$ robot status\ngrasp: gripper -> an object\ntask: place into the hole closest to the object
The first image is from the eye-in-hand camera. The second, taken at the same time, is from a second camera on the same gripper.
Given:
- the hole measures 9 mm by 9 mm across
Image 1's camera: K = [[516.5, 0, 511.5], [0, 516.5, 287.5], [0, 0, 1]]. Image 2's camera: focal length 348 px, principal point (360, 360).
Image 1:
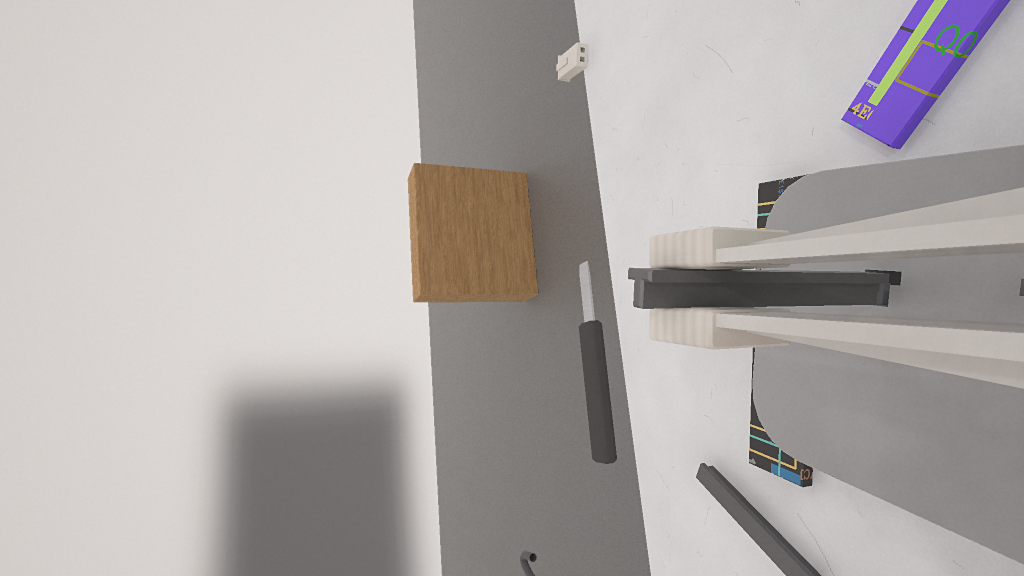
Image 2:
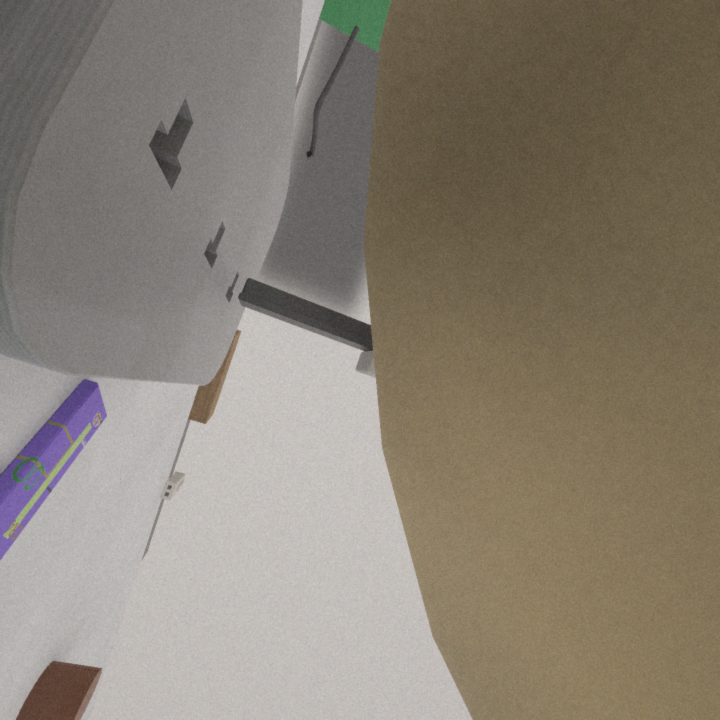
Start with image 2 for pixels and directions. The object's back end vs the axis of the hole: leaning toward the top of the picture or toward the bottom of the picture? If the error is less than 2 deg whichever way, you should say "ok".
ok
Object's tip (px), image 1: (873, 288)
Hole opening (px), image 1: (881, 288)
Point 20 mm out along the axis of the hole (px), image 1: (824, 288)
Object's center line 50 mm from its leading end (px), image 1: (716, 288)
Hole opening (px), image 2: (232, 286)
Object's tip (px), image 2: (243, 290)
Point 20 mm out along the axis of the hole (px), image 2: (295, 310)
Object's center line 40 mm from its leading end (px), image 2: (363, 335)
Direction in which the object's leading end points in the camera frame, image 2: [-0.92, -0.34, -0.20]
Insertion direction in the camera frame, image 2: [-0.92, -0.34, -0.20]
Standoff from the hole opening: 3.1 mm
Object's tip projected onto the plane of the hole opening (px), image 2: (232, 286)
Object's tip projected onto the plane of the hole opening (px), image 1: (881, 288)
